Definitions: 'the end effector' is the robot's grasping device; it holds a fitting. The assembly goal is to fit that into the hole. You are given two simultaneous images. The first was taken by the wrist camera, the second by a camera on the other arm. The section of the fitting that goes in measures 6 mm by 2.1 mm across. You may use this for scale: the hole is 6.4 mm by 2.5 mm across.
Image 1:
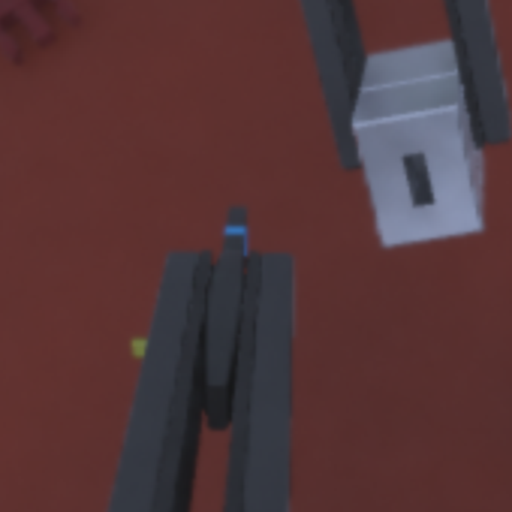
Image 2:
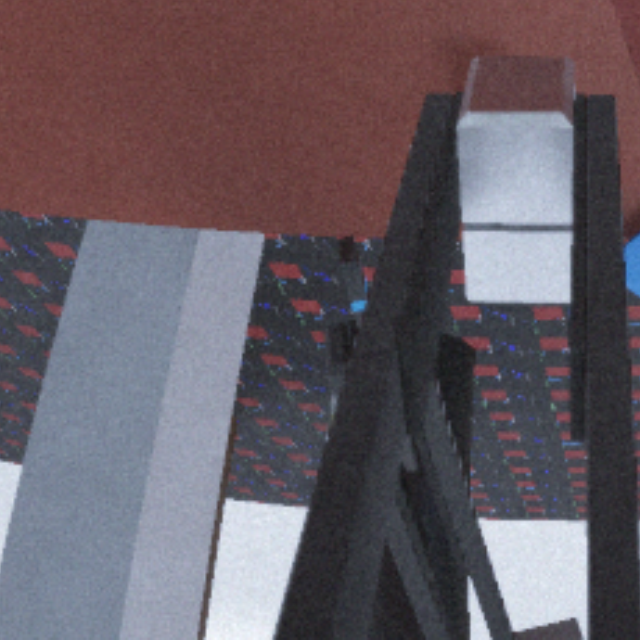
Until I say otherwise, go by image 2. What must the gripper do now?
Tilt the fitting's tail end 8° to the left, pivoting on its leading end. Turn it 14° anticlockwise, as seen from its tail end. Shift the fitting 21 mm to the right and 6 mm toward the viewer. Then push it straight in.

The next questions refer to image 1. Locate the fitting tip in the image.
(238, 229)

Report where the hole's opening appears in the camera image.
(418, 180)

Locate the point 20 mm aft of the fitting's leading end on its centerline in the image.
(228, 315)

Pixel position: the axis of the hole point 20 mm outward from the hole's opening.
(409, 268)

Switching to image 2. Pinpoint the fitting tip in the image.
(346, 249)

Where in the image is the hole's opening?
(523, 264)

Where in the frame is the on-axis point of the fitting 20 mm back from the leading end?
(382, 372)

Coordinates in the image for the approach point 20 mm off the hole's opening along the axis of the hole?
(528, 388)

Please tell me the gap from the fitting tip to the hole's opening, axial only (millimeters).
0

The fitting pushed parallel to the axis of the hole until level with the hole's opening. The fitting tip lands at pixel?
(346, 246)

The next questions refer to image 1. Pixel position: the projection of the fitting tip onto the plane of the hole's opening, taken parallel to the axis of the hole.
(239, 227)

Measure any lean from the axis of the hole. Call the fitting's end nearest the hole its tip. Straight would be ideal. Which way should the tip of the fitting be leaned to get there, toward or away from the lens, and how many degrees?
Toward the lens, 4°

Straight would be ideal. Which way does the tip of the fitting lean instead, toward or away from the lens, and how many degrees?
Away from the lens, 4°
